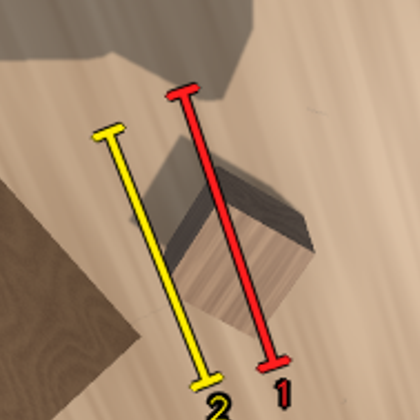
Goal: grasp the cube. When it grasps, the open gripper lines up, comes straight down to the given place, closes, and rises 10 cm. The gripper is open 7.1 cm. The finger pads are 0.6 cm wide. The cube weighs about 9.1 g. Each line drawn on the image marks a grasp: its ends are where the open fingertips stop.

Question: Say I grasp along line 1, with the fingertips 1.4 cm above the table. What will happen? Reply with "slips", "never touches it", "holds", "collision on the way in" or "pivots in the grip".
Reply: holds
